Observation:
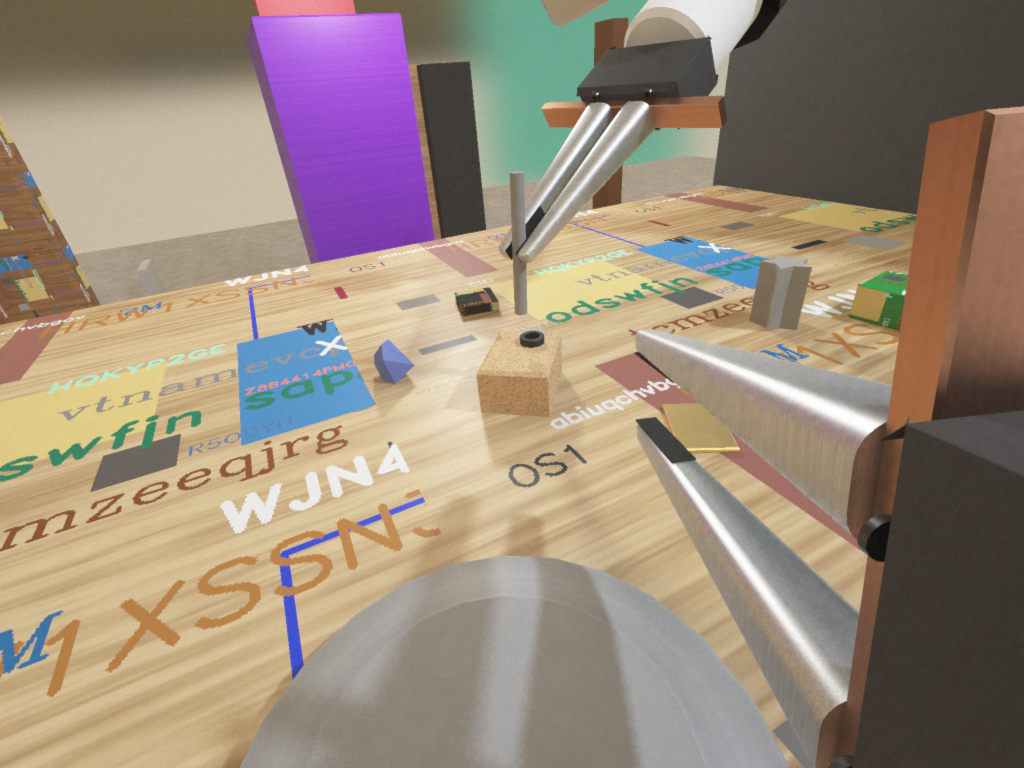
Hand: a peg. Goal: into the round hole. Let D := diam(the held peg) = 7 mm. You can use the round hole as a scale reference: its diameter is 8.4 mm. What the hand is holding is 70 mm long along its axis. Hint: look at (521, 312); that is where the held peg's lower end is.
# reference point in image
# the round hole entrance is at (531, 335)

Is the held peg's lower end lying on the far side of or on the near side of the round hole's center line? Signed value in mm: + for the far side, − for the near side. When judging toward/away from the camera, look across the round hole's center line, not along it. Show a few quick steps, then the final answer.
Tip at (521, 312), round hole at (531, 335)
Gap along the axis ≈ 12.5 mm
Pushed straight in, it lands at (522, 333)
Its miss has a component of 2.2 px to the far side
Scale that way ≈ 0.78 px/mm
Offset = 2.2 / 0.78 = 2.8 mm
=> 2.8
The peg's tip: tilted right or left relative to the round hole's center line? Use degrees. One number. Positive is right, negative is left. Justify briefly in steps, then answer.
Tip at (521, 312)
50 mm back along its center line: (518, 216)
If it were straight, that would be at (514, 217)
The difference has a component of 3.6 px right
At about 2.05 px/mm, that's 3.6 / 2.05 = 1.8 mm
Its back end leans asin(1.8 / 50) = 2° that way, so its tip points left
=> -2
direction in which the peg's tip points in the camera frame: [0.04, 0.87, 0.49]
